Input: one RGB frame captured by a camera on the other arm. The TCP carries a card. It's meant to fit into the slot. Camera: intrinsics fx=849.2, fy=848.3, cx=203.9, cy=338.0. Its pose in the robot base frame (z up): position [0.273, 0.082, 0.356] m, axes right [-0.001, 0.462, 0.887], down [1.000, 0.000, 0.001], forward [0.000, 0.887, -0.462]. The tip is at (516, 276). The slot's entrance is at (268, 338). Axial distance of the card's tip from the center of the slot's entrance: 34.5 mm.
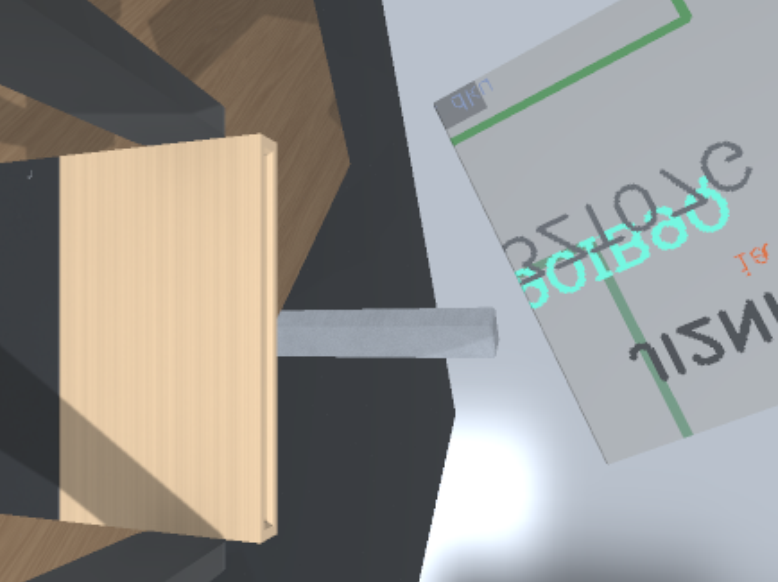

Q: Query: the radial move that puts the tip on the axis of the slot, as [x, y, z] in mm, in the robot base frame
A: [8.4, -2.9, 0.1]
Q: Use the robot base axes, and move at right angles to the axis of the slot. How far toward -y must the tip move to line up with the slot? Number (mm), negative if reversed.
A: 3
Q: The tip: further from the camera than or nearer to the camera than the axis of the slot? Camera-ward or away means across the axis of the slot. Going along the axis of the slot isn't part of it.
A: further
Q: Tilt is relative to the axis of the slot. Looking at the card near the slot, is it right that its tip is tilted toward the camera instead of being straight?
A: Yes
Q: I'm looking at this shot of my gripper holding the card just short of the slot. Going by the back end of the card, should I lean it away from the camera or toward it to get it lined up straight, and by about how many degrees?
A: Toward the camera, 2°
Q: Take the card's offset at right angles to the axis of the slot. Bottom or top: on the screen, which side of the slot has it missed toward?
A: top
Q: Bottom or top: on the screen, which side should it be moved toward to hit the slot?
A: bottom
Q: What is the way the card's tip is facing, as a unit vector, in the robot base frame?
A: [0.41, -0.05, -0.91]
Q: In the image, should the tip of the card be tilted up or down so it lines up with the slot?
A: up
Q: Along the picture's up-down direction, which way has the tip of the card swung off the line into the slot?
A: Downward
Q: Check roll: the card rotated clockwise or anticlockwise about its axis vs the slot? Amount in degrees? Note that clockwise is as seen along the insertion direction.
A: 1 degree clockwise
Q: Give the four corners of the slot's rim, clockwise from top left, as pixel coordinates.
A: (266, 154), (271, 156), (271, 520), (266, 522)
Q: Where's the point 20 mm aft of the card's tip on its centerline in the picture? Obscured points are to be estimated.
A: (670, 206)
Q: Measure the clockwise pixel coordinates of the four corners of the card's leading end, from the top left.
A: (436, 111), (437, 113), (602, 454), (602, 454)
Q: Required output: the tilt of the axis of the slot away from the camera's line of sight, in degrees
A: 69
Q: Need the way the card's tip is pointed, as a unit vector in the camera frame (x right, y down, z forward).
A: [-0.83, 0.41, 0.38]
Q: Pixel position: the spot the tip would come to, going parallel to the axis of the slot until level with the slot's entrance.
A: (275, 283)
